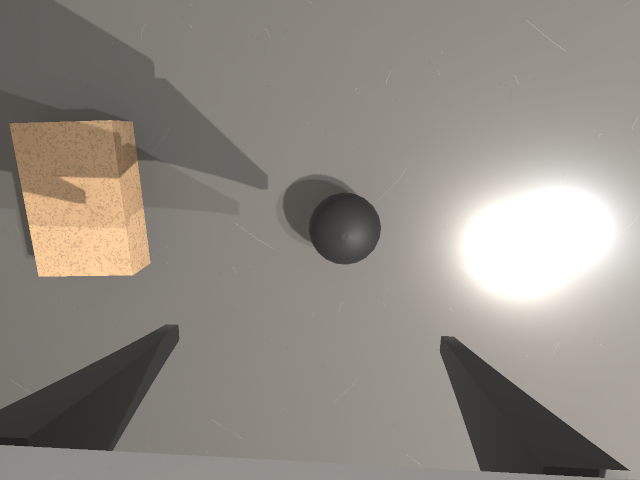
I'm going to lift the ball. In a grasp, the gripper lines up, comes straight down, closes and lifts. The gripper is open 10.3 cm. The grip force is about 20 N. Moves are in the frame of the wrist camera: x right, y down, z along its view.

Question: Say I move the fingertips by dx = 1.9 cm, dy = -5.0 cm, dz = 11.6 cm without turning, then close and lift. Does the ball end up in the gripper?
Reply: Yes.

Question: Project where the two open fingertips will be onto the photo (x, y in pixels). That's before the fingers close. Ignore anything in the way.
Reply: [264, 219] and [420, 224]

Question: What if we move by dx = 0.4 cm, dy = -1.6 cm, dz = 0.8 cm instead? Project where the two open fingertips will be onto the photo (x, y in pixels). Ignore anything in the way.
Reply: [194, 289] and [444, 299]

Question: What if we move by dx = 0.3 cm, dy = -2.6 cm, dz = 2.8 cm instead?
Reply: [205, 263] and [430, 271]
